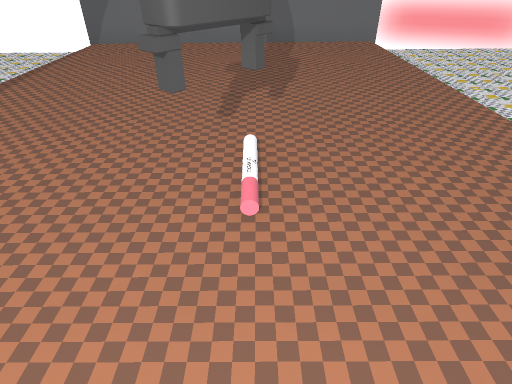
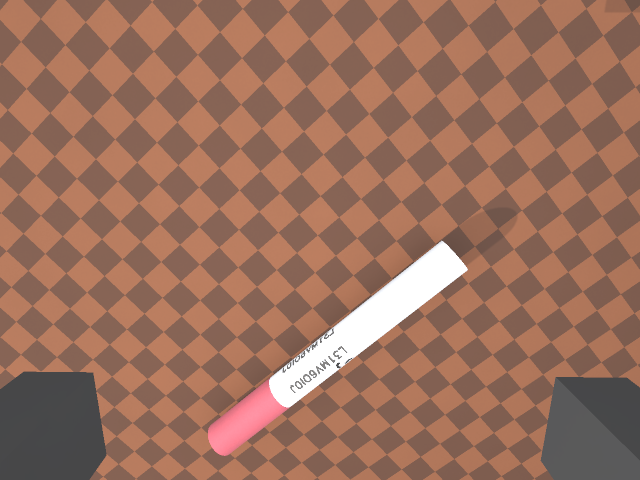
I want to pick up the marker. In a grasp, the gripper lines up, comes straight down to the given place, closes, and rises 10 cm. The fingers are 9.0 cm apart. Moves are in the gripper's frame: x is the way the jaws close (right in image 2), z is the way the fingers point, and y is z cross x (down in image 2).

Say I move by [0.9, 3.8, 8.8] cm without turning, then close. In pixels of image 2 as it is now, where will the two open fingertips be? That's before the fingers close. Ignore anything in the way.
[245, 350] and [442, 351]

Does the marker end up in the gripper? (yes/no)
yes
